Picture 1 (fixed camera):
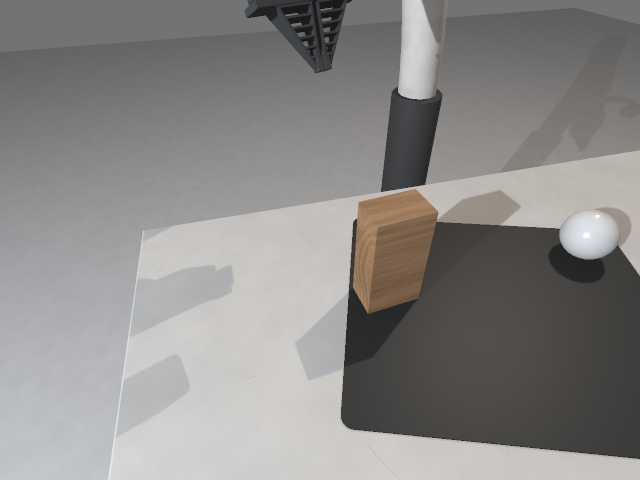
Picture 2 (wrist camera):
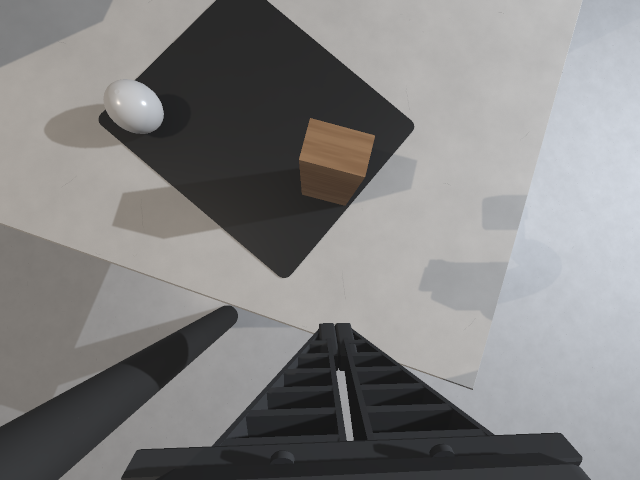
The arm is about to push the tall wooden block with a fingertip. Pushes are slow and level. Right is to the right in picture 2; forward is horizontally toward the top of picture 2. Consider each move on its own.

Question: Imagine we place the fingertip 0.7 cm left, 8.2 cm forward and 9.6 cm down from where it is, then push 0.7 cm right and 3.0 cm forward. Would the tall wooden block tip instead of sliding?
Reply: Yes

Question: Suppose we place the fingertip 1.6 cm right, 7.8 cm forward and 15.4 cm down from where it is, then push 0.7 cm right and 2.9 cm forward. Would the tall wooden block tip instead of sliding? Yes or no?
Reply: No

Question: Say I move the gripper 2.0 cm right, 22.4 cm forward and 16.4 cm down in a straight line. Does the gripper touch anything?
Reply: Yes.

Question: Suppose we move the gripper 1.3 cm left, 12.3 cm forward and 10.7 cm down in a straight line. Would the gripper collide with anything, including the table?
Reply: Yes.
